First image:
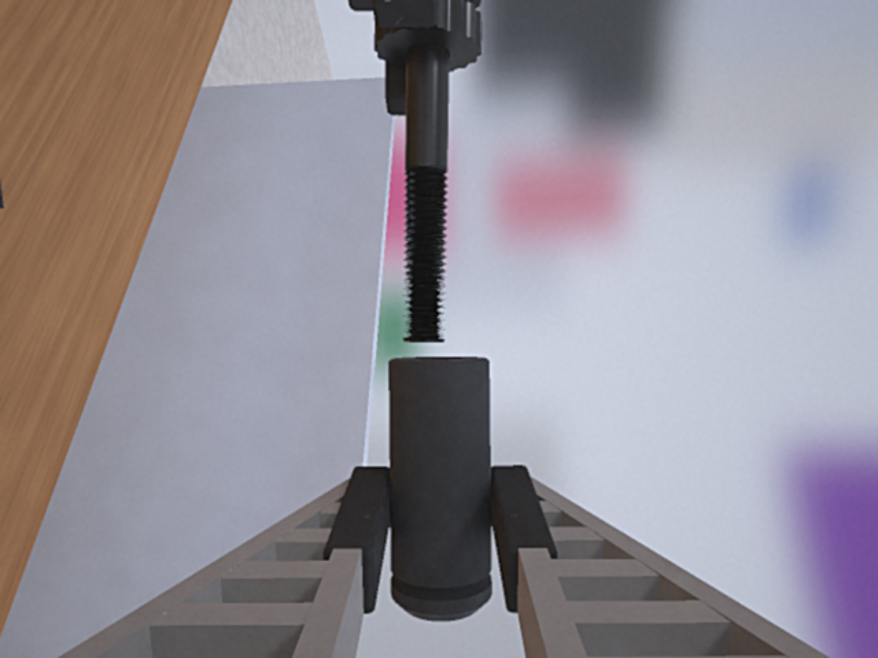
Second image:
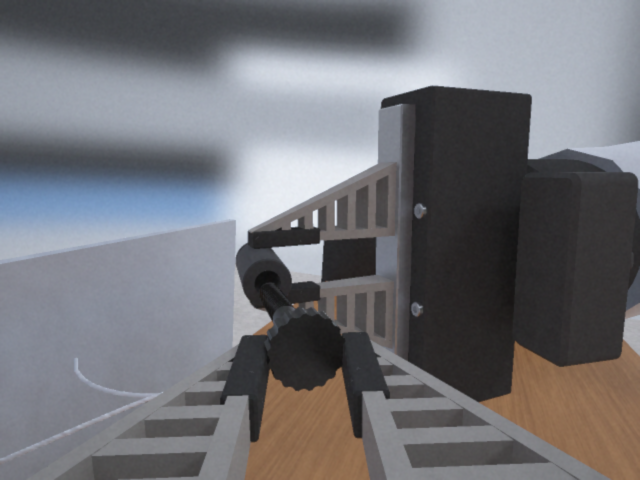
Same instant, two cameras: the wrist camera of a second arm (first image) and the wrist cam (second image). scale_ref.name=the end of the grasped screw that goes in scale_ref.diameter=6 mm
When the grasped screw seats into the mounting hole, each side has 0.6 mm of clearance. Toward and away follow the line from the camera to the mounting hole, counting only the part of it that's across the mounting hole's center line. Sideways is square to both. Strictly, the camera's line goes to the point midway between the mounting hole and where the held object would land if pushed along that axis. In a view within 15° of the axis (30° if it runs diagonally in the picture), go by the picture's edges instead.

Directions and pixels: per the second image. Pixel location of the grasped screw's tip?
(269, 292)
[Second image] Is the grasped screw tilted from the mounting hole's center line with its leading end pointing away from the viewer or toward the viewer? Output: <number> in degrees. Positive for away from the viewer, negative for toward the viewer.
+1
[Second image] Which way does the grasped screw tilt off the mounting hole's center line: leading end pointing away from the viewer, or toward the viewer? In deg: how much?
Away, 1 degree
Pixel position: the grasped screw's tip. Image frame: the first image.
(423, 341)
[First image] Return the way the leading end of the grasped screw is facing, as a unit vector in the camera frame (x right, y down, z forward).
[-0.01, 1.00, 0.02]
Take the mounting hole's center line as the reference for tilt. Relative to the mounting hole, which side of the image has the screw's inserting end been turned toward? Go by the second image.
Left
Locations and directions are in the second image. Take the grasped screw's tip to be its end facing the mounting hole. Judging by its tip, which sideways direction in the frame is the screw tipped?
Left
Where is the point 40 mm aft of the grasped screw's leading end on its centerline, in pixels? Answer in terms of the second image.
(303, 346)
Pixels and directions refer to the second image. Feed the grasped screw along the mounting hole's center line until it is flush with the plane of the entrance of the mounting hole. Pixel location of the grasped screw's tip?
(268, 290)
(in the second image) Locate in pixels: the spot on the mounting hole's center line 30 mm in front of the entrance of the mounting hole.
(286, 319)
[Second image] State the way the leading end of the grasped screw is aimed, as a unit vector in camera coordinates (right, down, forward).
[-0.27, -0.13, 0.95]
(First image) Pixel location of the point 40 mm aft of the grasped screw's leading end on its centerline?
(428, 43)
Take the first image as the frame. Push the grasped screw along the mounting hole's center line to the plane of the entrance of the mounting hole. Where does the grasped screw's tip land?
(424, 358)
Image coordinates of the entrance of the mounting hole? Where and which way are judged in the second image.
(267, 283)
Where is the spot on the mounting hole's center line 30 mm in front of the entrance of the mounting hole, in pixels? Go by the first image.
(436, 137)
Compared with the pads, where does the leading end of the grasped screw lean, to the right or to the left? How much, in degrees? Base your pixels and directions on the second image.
Left, 13 degrees
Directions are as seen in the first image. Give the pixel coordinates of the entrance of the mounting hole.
(439, 358)
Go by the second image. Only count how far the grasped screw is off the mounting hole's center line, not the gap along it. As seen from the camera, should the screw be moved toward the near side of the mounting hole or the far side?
near
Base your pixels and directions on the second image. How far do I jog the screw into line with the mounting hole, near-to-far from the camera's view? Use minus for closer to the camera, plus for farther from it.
-1.9 mm
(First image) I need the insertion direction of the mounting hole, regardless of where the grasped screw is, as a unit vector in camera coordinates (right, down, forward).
[0.01, 1.00, 0.00]
